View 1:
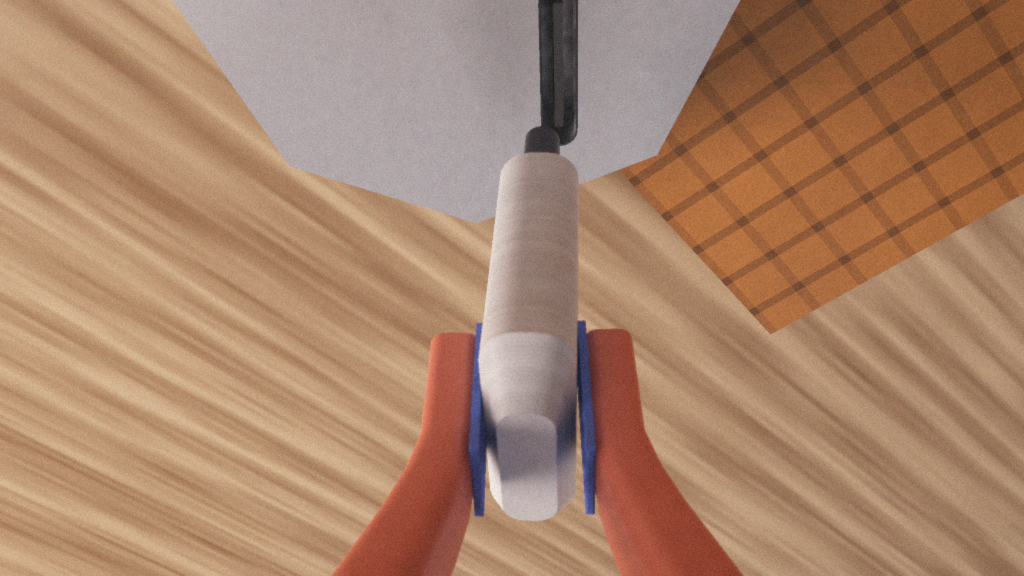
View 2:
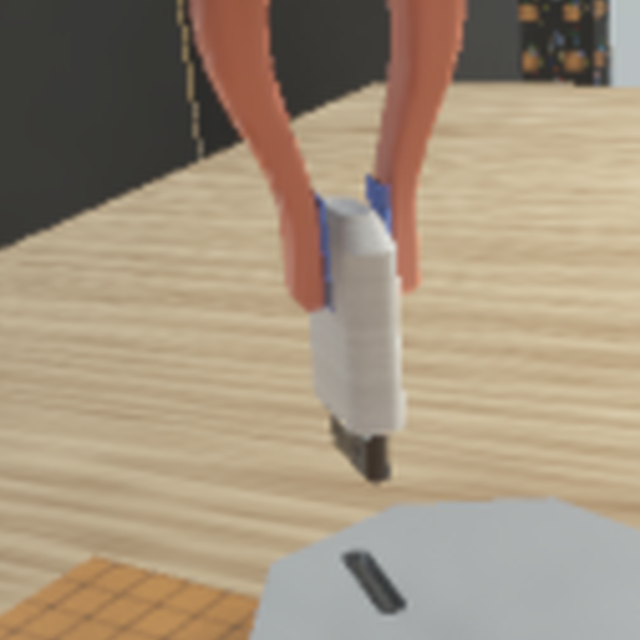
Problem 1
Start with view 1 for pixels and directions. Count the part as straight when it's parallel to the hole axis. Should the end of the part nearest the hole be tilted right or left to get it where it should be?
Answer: left
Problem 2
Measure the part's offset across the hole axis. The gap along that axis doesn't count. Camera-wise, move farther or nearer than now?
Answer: Nearer
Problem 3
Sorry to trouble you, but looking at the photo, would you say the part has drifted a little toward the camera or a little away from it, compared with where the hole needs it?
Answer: away
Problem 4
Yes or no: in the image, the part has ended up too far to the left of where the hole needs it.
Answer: Yes
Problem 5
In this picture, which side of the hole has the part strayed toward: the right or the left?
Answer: It has strayed toward the left.
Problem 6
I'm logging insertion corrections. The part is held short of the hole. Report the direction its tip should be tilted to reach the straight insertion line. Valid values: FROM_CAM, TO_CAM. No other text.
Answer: FROM_CAM
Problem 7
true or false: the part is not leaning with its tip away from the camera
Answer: true
